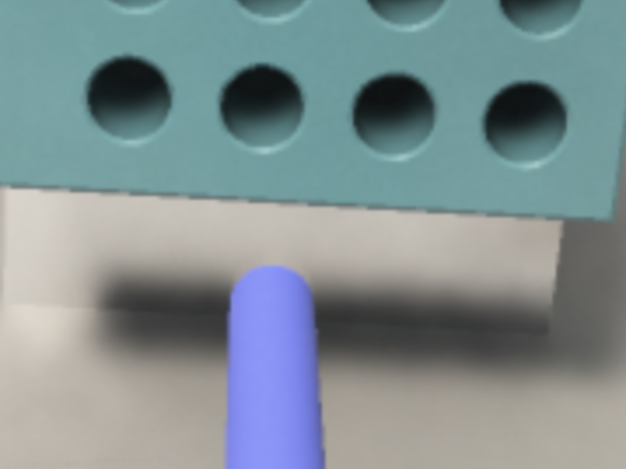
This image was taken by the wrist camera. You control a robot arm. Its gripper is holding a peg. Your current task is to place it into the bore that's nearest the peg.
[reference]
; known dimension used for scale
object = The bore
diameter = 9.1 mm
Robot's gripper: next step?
It's lined up and straight, so push it straight in.

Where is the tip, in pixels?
[271, 304]

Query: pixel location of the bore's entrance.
[262, 108]

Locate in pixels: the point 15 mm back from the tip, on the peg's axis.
[273, 375]

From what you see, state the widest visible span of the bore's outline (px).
83

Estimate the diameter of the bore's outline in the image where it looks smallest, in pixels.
80

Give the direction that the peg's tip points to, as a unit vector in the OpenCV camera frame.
[-0.01, -0.40, 0.92]

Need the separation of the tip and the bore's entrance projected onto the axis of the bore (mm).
61.2

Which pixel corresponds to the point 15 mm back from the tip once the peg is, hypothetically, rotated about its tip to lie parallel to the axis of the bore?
[275, 377]

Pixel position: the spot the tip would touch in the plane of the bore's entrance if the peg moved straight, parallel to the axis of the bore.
[263, 101]

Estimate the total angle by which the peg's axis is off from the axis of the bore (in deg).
1
